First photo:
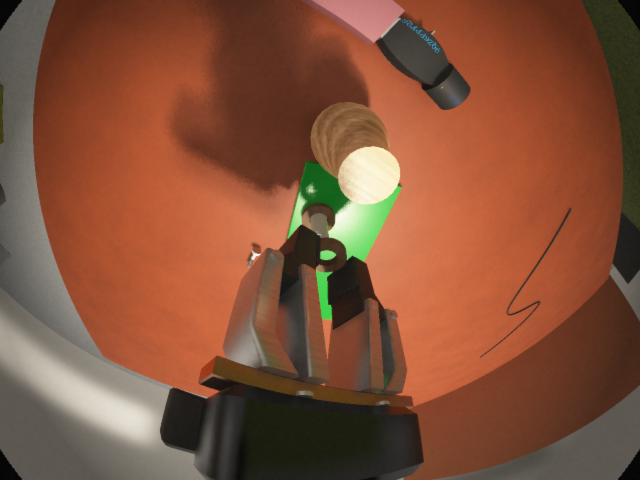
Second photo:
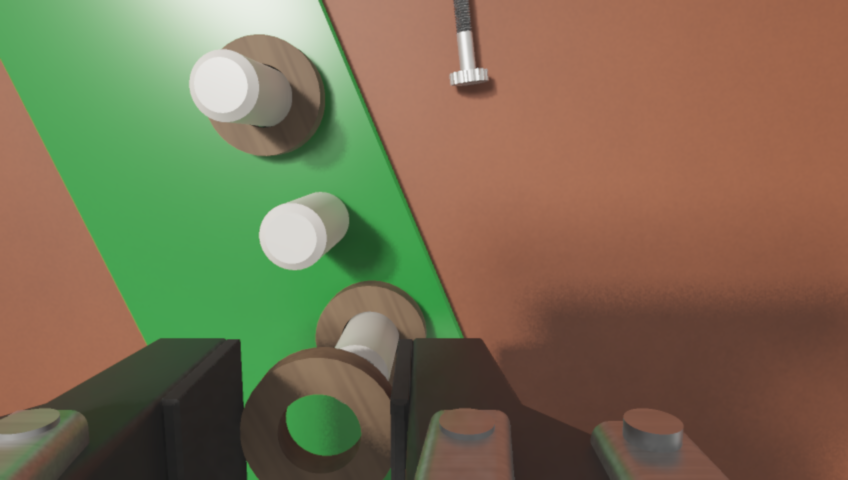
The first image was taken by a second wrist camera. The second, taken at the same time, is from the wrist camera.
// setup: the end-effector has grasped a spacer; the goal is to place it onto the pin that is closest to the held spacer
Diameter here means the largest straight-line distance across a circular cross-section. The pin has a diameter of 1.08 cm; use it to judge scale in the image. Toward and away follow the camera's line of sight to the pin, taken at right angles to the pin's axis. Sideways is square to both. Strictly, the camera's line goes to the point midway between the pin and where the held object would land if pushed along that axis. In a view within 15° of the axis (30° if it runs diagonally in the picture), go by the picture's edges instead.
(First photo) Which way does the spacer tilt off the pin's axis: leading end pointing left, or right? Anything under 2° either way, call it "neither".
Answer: Right

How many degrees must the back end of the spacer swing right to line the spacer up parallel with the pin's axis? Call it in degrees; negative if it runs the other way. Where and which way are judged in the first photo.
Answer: +2.8

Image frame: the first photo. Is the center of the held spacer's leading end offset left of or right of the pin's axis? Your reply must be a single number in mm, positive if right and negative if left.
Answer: +2.9

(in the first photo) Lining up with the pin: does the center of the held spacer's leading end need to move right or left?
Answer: Left

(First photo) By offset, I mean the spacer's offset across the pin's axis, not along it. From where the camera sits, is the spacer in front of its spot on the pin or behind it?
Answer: behind

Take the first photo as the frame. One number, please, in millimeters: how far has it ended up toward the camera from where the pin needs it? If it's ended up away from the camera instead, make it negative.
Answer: -0.7 mm
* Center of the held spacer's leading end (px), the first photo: (326, 252)
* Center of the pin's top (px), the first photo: (319, 239)
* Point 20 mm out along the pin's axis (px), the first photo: (321, 264)
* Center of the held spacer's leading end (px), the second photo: (325, 418)
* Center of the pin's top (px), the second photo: (355, 379)
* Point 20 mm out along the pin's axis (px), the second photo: (330, 444)
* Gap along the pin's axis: 10.6 mm
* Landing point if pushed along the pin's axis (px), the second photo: (339, 387)
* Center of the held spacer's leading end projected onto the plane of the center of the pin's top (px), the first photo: (325, 239)

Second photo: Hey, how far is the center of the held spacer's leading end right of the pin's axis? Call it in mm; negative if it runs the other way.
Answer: -1.9

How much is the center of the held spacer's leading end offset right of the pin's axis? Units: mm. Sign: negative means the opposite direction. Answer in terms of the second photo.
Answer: -1.9
